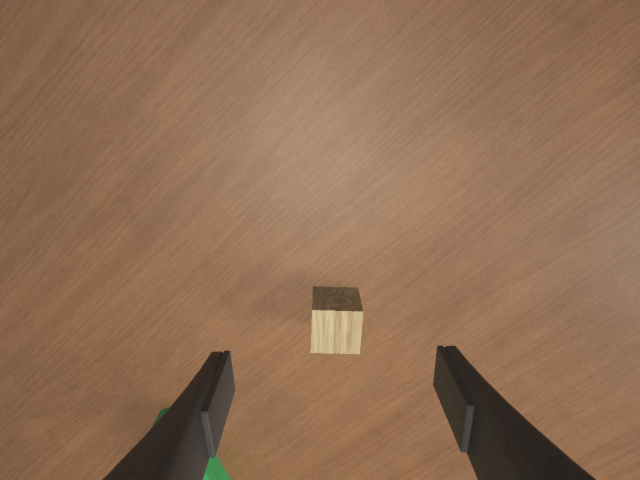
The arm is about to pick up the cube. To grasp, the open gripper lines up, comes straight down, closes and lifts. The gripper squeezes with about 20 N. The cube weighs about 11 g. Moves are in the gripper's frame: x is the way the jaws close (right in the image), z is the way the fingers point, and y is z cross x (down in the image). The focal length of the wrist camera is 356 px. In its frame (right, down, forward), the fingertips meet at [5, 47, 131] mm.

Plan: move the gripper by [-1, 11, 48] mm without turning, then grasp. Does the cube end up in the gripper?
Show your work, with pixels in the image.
Open fingertips: [254, 322] and [401, 319]
Their height above the table: 30 mm
Way in: clear.
Between the pads: nothing. They close 4 mm short of it.
Answer: No.
